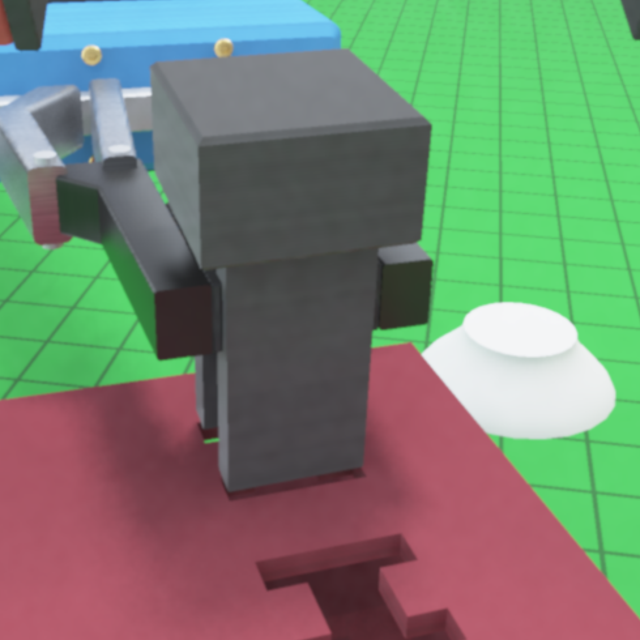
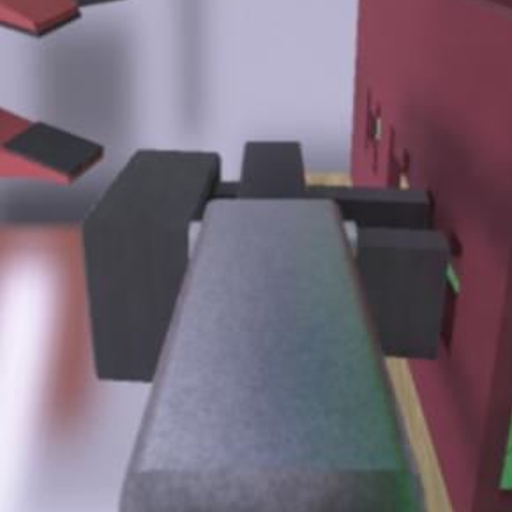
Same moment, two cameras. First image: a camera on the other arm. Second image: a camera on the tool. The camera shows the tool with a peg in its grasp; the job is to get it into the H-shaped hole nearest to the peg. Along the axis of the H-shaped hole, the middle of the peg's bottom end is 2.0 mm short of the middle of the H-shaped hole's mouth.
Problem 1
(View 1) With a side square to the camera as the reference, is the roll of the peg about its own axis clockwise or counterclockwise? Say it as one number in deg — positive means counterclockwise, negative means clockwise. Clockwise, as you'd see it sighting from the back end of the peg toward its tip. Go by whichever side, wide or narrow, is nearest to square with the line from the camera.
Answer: 17
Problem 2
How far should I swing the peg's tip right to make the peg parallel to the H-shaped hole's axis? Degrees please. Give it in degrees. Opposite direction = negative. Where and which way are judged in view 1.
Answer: 0
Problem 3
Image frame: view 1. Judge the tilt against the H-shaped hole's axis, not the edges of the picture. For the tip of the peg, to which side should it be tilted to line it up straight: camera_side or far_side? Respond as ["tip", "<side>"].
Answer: ["tip", "camera_side"]
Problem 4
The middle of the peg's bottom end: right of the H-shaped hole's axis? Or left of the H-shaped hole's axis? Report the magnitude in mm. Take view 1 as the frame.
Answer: 0.4 mm left
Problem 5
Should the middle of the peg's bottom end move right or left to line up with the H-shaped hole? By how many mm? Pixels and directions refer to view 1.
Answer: 0.4 mm right
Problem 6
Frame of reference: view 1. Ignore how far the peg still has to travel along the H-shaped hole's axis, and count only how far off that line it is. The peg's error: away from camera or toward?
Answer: Away from the camera.
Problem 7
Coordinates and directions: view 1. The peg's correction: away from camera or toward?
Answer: Toward the camera.
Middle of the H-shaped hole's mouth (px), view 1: (278, 448)
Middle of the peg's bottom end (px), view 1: (276, 437)
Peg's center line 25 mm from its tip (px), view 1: (278, 327)
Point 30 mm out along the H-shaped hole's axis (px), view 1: (281, 311)
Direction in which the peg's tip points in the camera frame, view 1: [-0.03, 0.86, 0.51]
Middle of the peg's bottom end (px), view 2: (429, 268)
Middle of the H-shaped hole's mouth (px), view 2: (437, 266)
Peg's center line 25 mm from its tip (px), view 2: (315, 263)
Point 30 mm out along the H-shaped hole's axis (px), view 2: (302, 266)
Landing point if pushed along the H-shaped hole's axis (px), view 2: (439, 268)
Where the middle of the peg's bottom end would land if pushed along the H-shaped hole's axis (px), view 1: (276, 445)
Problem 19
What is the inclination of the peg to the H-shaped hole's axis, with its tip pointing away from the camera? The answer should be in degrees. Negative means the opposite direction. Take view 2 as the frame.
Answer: -2
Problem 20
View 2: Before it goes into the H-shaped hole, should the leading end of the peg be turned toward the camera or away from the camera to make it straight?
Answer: away
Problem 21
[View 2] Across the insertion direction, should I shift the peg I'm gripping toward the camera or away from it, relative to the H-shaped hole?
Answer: I should shift it away from the camera.
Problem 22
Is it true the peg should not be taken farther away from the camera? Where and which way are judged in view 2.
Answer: No
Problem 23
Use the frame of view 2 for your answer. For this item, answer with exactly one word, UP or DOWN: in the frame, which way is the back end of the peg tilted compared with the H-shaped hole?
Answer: UP
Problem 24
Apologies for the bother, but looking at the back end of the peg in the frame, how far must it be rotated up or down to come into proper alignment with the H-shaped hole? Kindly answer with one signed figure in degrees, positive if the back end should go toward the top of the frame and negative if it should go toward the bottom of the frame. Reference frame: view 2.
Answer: -3°
